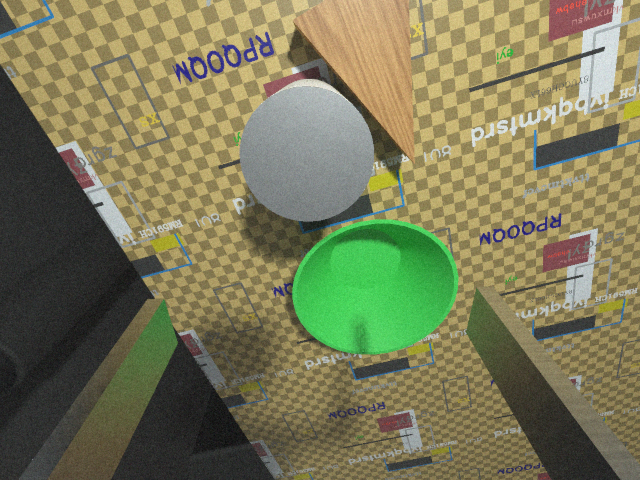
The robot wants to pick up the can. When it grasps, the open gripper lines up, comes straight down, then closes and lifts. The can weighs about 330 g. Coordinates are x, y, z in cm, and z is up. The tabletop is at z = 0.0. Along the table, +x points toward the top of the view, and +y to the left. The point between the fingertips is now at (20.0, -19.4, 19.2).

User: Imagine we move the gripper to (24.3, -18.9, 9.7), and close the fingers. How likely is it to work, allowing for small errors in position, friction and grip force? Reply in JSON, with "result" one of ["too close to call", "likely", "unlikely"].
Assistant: {"result": "likely"}

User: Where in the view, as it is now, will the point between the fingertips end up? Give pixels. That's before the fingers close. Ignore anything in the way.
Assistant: (307, 137)
